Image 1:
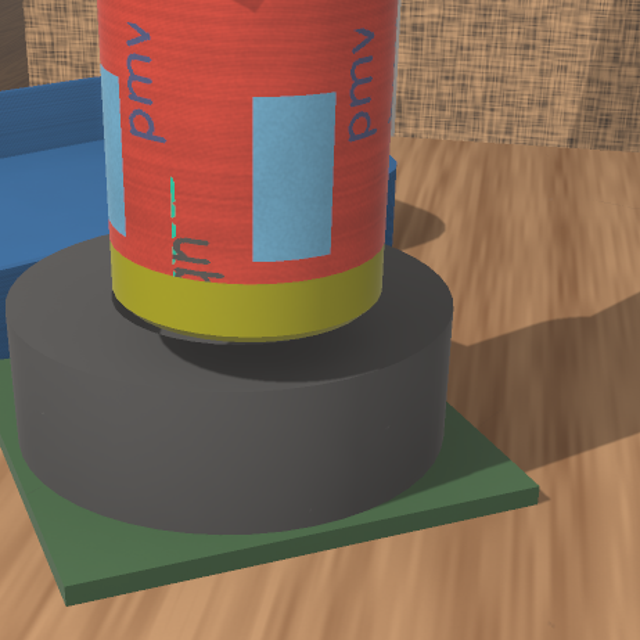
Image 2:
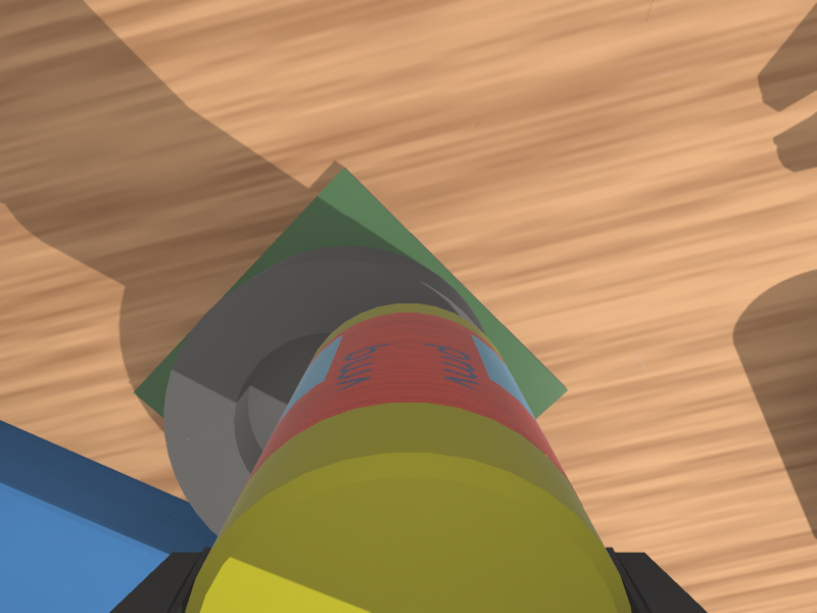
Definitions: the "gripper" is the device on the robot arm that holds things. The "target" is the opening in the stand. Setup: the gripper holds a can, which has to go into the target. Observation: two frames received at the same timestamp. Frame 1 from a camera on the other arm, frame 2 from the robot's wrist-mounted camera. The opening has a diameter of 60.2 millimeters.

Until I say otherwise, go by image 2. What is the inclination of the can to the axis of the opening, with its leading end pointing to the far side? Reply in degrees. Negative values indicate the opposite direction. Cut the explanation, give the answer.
0
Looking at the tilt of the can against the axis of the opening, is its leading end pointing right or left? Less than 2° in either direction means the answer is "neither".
neither
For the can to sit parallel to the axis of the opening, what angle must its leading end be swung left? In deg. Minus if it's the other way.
0
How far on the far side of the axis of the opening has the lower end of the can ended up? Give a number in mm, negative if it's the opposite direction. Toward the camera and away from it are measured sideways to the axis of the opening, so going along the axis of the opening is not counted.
-16.0
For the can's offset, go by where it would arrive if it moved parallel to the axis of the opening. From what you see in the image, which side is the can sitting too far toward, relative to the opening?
The right
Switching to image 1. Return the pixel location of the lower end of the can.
(248, 290)
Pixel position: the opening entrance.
(239, 292)
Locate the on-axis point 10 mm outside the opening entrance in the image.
(239, 252)
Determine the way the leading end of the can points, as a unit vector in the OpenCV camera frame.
[-0.03, 0.88, 0.48]
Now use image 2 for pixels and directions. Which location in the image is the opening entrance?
(334, 429)
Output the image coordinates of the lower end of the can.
(407, 404)
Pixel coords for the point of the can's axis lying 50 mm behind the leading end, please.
(407, 505)
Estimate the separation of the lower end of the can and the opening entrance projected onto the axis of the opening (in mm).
10.7 mm
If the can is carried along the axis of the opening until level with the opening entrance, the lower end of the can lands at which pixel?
(407, 389)
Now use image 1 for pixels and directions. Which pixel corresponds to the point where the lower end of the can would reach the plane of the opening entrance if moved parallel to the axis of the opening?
(248, 335)
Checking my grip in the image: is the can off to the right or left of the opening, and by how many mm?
Right, 1.9 mm
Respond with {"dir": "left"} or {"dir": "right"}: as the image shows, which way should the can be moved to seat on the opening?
{"dir": "left"}
